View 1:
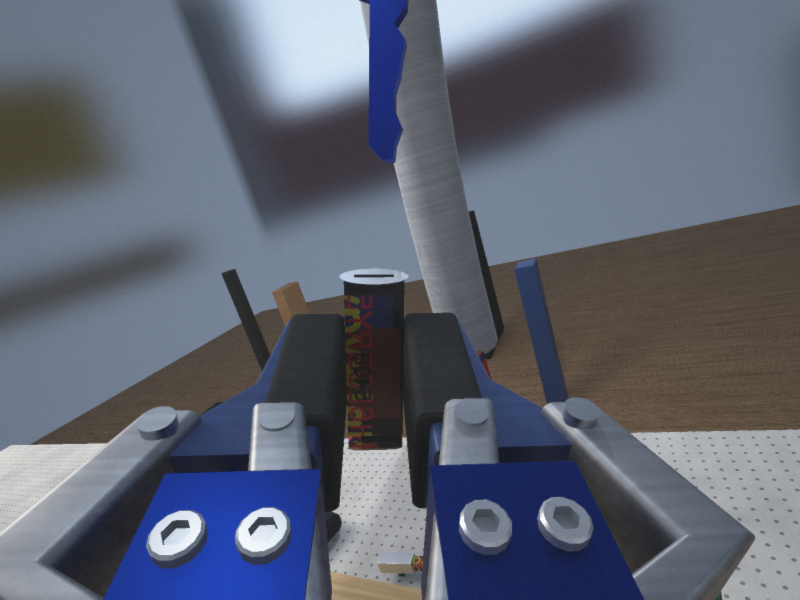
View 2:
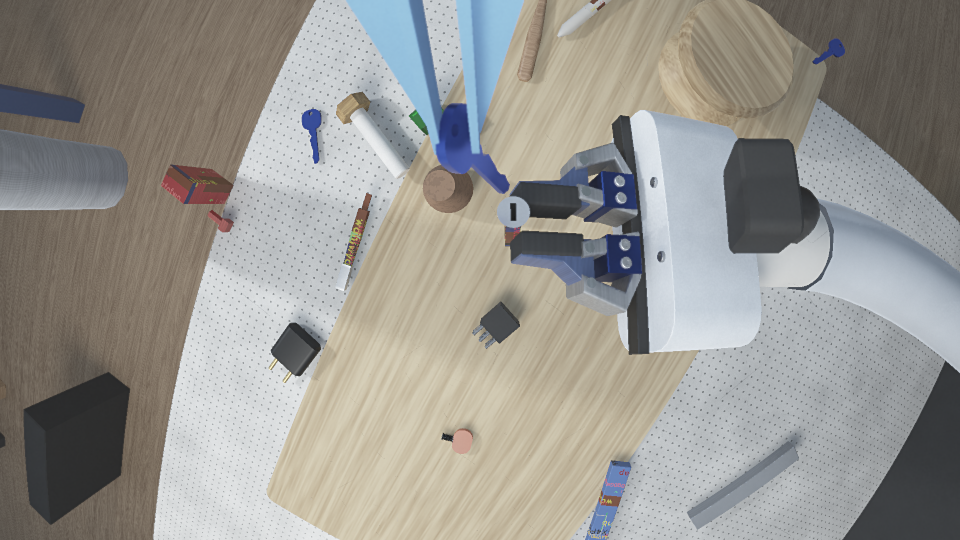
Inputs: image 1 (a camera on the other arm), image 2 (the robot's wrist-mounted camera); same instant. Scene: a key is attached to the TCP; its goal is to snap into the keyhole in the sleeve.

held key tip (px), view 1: (388, 161)
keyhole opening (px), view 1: (374, 276)
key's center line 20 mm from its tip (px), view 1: (389, 58)
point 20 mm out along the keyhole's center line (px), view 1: (373, 168)
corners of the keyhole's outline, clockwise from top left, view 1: (354, 274), (393, 274), (394, 277), (353, 277)
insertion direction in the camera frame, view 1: [-0.01, 0.96, 0.28]
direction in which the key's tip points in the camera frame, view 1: [0.00, 1.00, -0.07]
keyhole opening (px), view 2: (513, 211)
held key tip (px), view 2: (506, 186)
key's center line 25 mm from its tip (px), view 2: (480, 160)
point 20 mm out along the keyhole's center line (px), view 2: (515, 195)
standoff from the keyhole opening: 21.4 mm
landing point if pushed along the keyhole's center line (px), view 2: (505, 205)
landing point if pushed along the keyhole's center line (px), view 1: (388, 272)
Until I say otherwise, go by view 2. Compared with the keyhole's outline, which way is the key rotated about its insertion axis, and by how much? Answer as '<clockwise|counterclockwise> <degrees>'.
clockwise 15.7
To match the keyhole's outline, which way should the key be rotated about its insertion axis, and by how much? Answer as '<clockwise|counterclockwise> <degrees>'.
counterclockwise 15.7
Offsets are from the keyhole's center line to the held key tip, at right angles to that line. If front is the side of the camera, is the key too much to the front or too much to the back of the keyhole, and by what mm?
Too much to the back, 2.6 mm.
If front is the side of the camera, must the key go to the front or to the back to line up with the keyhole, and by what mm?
To the front, 2.6 mm.
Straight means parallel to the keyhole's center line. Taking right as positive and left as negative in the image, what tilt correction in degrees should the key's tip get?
-19.9°
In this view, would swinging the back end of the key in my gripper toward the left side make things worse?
Yes
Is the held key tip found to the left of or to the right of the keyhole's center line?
left
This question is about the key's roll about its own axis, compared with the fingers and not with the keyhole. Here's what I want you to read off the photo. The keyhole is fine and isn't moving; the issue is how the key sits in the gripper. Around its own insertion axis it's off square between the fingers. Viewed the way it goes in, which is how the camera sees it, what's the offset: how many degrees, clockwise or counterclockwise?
15.9 degrees clockwise
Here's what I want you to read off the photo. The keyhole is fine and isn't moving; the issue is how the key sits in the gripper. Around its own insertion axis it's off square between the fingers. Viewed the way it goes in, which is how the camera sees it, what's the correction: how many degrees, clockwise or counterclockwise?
15.9 degrees counterclockwise
